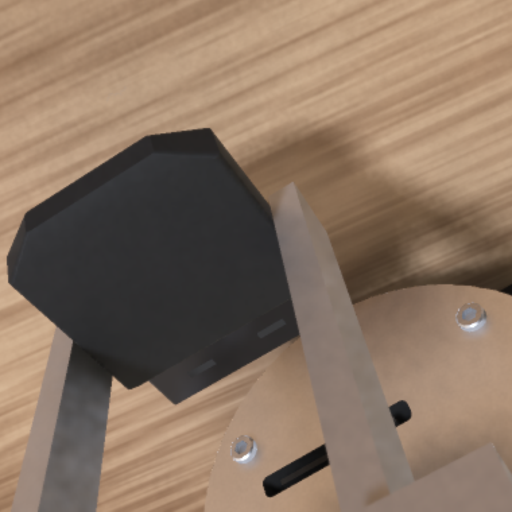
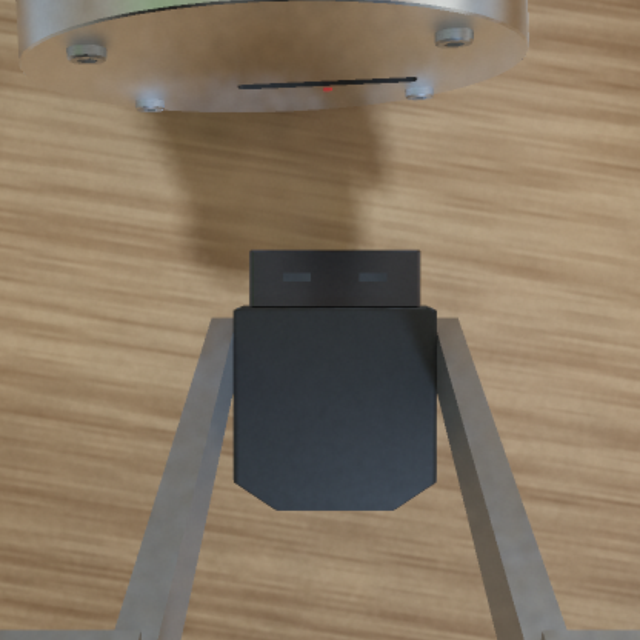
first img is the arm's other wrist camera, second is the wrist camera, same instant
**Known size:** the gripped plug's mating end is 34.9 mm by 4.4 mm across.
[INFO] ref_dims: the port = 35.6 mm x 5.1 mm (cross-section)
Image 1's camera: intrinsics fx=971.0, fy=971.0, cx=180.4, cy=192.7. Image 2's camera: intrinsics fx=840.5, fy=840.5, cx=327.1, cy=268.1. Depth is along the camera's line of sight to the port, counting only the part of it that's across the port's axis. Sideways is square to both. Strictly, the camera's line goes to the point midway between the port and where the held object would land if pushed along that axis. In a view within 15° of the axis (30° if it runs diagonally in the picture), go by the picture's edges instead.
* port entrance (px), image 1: [335, 449]
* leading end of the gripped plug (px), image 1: [247, 355]
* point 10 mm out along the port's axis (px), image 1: [312, 427]
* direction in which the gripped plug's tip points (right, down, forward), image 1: [0.52, 0.61, 0.59]
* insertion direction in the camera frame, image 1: [0.56, 0.59, 0.59]
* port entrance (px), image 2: [327, 83]
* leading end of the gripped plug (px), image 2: [334, 249]
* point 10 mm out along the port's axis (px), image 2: [329, 133]
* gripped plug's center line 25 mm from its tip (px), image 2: [334, 371]
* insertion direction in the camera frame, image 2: [-0.05, -1.00, -0.03]
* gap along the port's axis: 33.1 mm
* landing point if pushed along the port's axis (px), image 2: [327, 87]
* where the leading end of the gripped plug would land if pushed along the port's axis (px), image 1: [328, 432]
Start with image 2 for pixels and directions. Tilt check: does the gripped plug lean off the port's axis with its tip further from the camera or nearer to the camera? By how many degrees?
0°
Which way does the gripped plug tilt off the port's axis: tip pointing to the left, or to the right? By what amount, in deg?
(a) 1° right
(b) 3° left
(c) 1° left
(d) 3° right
d
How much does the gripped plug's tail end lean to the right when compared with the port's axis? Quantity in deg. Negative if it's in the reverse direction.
-3
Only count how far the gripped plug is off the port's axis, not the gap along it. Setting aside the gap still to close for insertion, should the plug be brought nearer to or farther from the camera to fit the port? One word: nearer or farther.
nearer
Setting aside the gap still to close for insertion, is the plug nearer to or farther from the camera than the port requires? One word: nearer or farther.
farther
